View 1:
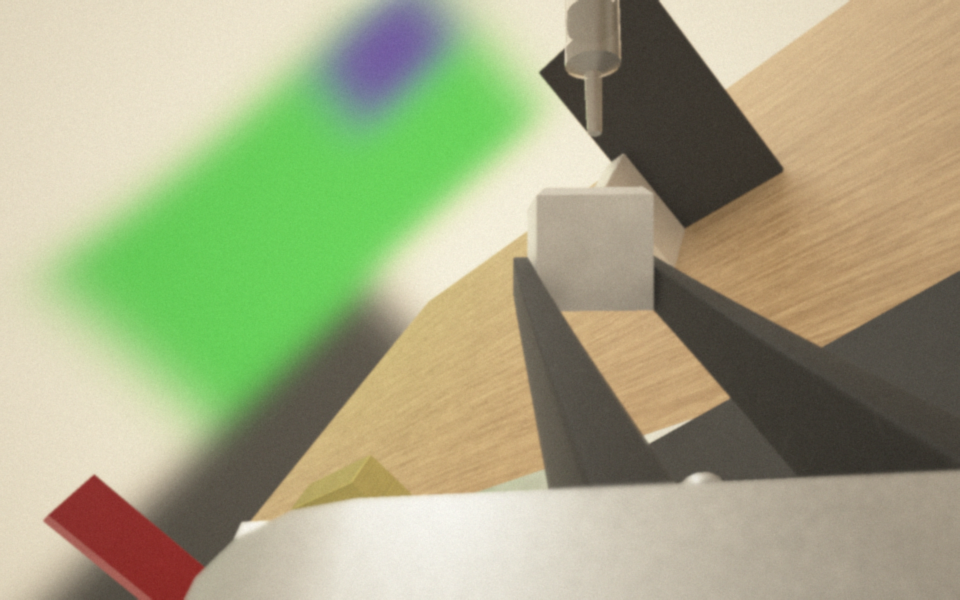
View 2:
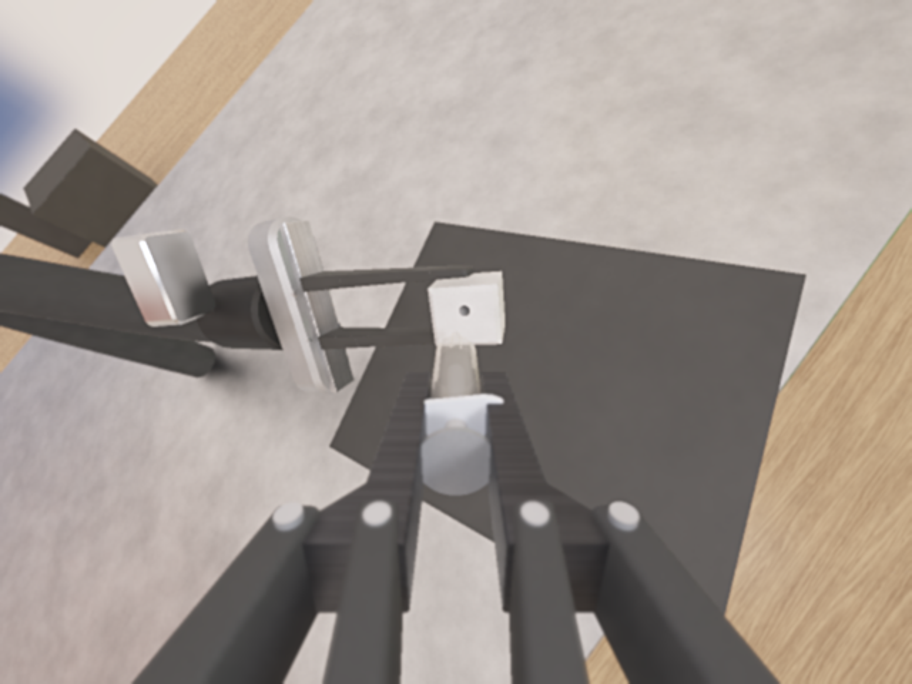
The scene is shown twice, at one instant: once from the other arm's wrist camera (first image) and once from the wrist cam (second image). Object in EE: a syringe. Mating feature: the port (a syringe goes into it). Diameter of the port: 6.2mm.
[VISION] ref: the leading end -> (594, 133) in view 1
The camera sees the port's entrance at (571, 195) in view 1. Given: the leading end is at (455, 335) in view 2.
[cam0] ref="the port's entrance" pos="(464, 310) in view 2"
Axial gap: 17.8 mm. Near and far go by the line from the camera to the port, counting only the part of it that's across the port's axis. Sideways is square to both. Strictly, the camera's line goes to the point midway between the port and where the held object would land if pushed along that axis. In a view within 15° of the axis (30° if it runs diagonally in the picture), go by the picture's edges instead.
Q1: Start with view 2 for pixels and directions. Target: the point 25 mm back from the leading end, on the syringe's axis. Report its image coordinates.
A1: (455, 356)
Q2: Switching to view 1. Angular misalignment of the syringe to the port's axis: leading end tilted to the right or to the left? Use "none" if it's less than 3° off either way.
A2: none
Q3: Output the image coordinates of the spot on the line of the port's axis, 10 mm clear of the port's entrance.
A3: (571, 161)
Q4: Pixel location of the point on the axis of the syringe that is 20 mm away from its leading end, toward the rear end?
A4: (592, 70)
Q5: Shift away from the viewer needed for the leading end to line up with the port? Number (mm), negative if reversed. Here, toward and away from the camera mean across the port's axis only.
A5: 0.9
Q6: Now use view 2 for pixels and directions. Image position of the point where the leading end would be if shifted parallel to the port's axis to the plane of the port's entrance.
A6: (461, 323)
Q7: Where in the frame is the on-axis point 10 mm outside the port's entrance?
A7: (461, 316)
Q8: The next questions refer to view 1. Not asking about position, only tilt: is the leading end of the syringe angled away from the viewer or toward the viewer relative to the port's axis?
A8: toward
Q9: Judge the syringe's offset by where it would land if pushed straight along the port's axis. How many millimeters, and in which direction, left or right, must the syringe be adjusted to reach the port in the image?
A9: 6.9 mm, left
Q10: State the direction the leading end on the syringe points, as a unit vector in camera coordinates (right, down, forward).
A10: [0.00, 0.99, -0.14]
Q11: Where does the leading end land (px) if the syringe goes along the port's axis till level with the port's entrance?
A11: (594, 193)
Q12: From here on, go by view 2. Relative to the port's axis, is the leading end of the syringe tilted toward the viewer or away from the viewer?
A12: away
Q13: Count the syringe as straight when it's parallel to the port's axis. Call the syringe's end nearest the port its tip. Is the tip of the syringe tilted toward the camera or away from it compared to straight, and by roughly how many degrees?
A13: Away from the camera, 5°
